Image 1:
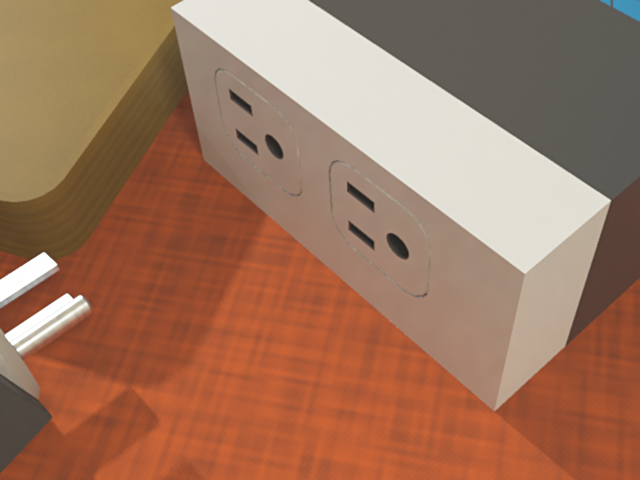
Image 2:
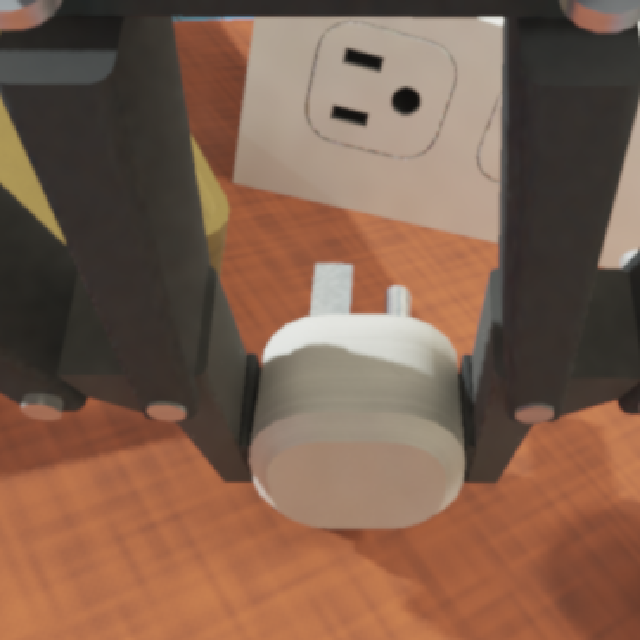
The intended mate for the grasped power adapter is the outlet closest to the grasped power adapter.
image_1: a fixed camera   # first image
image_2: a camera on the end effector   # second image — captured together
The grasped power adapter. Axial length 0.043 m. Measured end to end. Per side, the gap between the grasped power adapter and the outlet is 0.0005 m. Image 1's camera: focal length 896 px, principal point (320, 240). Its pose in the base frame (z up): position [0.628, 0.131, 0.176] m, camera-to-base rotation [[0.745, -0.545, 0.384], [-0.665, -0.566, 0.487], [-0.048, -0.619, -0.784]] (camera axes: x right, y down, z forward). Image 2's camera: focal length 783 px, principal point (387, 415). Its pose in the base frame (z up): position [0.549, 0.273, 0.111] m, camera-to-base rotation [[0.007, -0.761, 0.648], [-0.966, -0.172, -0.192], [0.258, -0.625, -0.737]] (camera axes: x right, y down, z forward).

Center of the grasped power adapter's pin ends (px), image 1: (75, 291)
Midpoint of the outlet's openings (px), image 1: (257, 133)
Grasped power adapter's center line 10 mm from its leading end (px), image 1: (35, 318)
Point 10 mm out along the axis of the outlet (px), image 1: (223, 155)
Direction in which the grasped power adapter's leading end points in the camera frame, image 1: [0.74, -0.55, 0.38]
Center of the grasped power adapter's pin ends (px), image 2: (364, 294)
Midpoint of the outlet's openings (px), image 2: (379, 94)
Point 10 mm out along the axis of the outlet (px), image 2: (379, 118)
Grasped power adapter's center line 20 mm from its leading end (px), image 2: (361, 375)
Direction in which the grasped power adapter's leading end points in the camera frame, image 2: [0.01, -0.76, 0.65]
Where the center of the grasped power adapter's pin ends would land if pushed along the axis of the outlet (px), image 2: (370, 137)
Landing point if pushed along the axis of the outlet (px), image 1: (263, 165)
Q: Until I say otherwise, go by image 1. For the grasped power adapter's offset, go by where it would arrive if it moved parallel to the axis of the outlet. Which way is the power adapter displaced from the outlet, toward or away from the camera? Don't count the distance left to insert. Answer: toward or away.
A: away
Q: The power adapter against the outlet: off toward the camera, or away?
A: away
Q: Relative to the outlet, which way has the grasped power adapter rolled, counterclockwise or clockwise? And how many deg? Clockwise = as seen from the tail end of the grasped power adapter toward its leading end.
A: 15° counterclockwise
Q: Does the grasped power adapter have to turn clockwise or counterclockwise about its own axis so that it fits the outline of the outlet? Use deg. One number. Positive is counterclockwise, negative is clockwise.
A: -15
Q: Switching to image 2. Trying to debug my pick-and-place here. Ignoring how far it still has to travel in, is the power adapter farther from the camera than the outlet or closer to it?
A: Farther
